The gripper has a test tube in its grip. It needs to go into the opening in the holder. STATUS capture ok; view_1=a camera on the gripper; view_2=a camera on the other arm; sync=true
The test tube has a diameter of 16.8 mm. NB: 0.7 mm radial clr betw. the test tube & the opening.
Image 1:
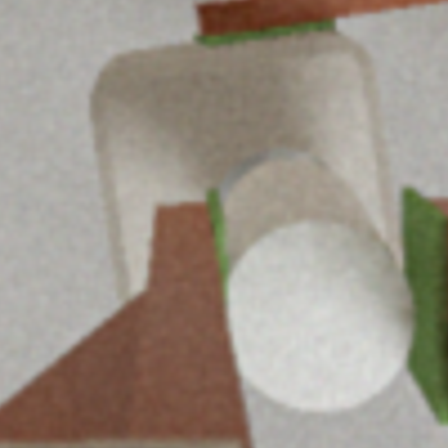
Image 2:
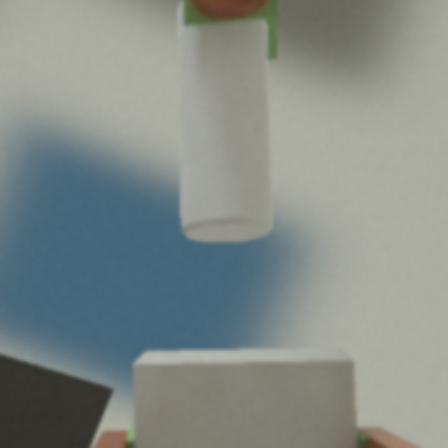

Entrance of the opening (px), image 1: (281, 218)
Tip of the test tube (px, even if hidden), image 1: (293, 229)
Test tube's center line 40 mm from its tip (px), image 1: (315, 306)
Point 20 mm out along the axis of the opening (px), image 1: (294, 248)
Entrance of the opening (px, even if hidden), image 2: (216, 353)
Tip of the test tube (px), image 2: (227, 233)
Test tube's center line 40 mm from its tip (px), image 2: (222, 27)
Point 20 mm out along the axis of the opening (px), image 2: (213, 244)
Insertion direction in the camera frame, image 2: [0.02, 1.00, -0.08]
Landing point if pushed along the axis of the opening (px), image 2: (230, 352)
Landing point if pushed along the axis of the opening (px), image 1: (279, 199)
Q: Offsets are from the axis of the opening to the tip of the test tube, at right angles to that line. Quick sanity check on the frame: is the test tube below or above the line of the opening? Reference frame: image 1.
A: Above
